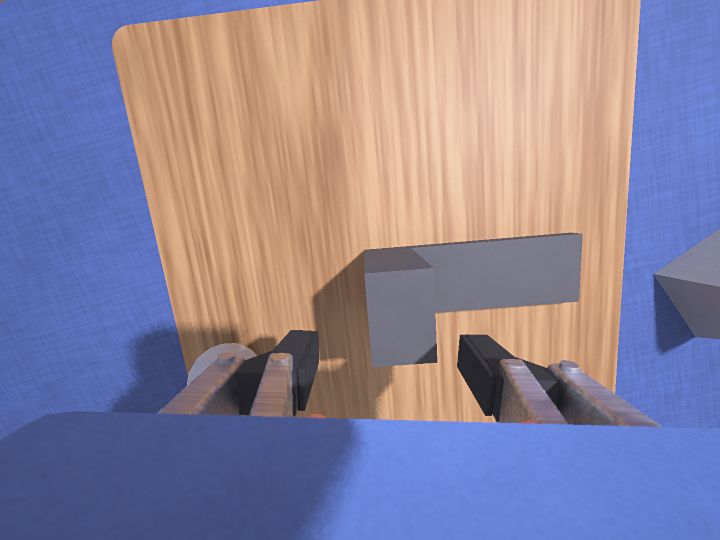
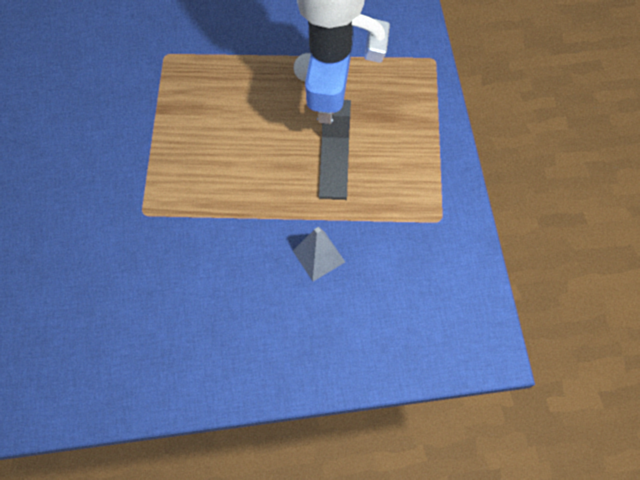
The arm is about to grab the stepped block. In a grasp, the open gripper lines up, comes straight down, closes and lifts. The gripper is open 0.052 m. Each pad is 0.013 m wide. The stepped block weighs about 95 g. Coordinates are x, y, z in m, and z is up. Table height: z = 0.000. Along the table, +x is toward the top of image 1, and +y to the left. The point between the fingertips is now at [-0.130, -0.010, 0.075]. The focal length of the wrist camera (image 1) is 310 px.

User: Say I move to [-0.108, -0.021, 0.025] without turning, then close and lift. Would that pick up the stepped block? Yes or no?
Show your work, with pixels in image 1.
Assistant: Open fingertips: [353, 266] and [453, 268]
Their height above the table: 0.025 m
Way in: clear.
The fingers overlap it by 0.043 m from their tips.
Width at the pads: 0.026 m
Once gripped, the pads press on it head-on.
Weight: about 95 g
Center of mass: [431, 287], 0.027 m horizontally from the middle of where it's gripped
The pads can hold that.
Answer: Yes

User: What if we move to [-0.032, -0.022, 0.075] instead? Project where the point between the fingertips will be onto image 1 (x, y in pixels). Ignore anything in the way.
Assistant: [433, 56]

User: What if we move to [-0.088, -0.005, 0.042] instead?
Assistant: [373, 230]
